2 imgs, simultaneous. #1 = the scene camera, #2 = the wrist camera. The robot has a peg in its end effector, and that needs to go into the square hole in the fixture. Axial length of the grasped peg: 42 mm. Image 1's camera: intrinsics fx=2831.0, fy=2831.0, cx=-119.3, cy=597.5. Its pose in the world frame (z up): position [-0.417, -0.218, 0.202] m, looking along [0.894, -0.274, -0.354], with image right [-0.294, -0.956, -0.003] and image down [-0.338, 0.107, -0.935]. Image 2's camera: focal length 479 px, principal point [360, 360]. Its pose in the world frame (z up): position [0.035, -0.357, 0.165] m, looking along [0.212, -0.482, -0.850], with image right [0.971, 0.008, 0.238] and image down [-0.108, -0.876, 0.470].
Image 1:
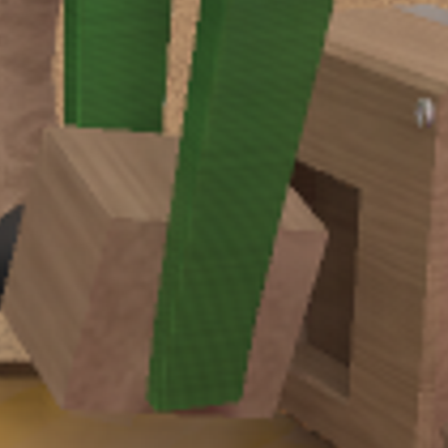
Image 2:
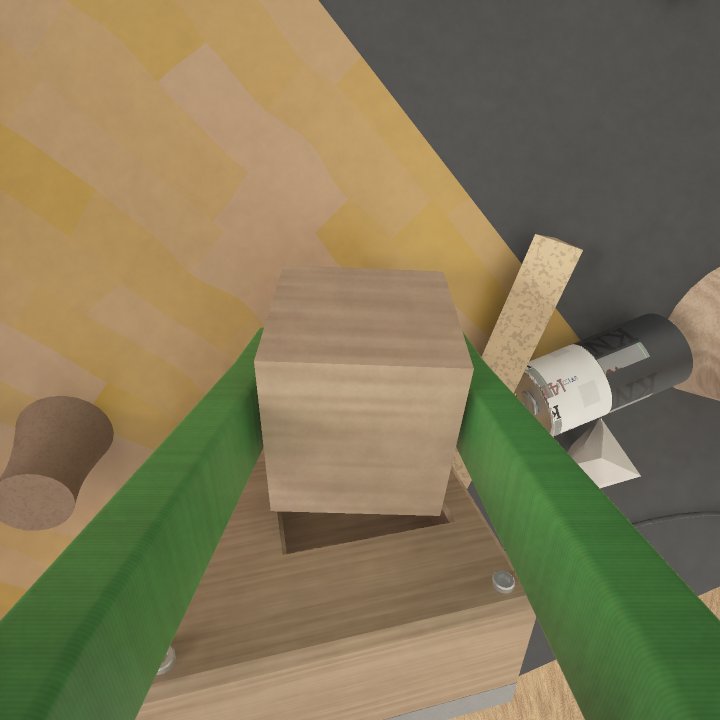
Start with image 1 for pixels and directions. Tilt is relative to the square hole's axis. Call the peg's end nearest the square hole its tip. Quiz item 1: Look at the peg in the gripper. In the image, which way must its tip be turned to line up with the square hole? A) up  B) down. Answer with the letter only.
A
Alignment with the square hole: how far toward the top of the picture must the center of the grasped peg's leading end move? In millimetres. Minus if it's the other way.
0
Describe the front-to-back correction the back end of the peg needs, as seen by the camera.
Leaning away from the camera
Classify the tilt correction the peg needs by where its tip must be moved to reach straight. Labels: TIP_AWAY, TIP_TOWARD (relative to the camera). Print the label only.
TIP_TOWARD
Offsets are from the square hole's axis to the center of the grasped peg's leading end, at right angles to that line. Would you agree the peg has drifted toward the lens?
No
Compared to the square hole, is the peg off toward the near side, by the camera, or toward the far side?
Toward the far side, 1 mm.
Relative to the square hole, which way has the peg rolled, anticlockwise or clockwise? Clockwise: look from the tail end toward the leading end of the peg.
clockwise
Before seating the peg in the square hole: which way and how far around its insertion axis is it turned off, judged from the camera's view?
clockwise 14°
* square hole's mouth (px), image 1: [305, 273]
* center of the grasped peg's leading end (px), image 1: [262, 278]
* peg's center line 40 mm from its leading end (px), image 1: [64, 266]
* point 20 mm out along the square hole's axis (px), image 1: [207, 281]
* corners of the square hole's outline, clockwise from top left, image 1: [267, 149], [357, 192], [346, 401], [258, 347]
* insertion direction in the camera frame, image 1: [0.96, -0.11, 0.27]
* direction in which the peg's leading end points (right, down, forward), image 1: [0.95, 0.02, 0.32]
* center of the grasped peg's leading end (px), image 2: [356, 450]
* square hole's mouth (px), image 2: [352, 477]
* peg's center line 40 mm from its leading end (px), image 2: [363, 318]
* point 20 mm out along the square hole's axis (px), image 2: [352, 415]
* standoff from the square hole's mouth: 8 mm
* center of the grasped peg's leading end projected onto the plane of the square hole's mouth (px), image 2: [356, 474]
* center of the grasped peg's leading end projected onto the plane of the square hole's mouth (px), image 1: [302, 275]
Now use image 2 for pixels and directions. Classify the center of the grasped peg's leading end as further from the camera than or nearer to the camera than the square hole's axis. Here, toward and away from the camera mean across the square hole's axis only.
further
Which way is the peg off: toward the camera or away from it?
Away from the camera, 1 mm.
